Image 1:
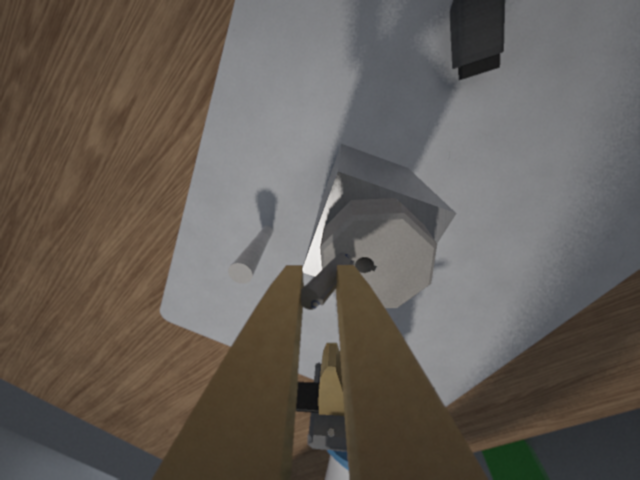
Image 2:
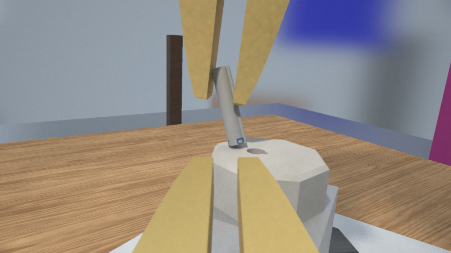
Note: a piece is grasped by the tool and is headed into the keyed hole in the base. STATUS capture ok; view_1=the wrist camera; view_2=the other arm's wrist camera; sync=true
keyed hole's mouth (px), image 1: (364, 265)
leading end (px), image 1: (343, 260)
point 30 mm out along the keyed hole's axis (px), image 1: (370, 312)
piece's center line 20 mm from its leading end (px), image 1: (327, 277)
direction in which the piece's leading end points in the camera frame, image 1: [0.38, -0.25, 0.89]
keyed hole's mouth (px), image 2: (256, 151)
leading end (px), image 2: (236, 144)
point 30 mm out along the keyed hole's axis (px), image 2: (261, 87)
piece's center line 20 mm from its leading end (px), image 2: (227, 103)
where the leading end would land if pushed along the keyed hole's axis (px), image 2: (236, 147)
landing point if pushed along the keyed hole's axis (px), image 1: (343, 258)

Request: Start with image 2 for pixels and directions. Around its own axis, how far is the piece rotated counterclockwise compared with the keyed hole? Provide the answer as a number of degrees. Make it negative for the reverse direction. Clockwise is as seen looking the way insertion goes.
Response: 18

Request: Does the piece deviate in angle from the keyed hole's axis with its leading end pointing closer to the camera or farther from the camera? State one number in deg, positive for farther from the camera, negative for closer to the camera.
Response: -12

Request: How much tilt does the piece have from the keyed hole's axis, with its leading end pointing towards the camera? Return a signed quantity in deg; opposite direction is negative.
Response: 12

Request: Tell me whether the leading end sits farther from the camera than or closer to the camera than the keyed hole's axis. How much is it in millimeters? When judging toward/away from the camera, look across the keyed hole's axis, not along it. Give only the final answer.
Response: 3.4 mm farther
